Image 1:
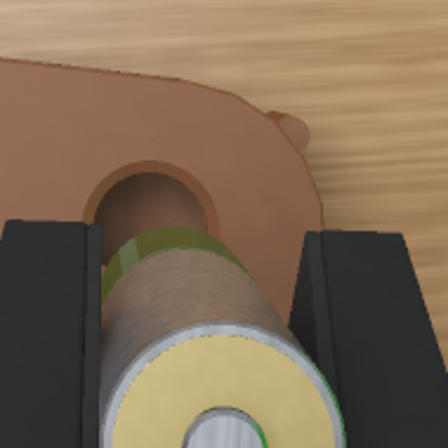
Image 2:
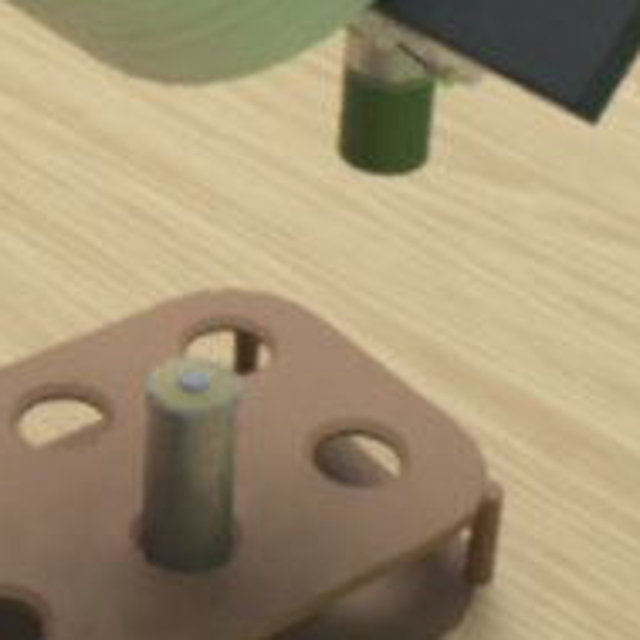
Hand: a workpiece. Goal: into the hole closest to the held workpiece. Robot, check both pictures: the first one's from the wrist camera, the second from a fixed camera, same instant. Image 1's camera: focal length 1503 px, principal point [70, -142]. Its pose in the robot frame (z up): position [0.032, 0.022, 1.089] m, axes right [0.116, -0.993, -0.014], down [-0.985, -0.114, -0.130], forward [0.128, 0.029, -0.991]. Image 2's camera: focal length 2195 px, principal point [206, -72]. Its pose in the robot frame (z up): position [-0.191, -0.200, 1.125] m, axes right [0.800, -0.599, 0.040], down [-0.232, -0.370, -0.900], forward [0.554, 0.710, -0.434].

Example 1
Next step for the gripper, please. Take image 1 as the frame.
It's lined up and straight, so guide it straight in.
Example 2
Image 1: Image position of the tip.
[175, 306]
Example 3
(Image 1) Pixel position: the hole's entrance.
[150, 231]
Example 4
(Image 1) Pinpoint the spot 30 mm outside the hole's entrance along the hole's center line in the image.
[161, 263]
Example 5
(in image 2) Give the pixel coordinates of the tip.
[382, 153]
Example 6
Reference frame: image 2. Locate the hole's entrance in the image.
[356, 451]
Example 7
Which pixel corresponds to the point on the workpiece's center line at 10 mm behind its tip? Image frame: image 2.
[387, 97]
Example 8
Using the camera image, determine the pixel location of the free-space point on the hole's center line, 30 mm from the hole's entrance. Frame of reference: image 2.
[370, 302]
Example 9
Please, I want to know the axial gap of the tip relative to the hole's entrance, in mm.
58
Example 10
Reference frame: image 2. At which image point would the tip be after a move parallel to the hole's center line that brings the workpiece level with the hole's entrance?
[356, 452]
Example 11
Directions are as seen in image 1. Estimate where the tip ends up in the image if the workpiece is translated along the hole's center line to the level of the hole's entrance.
[150, 232]
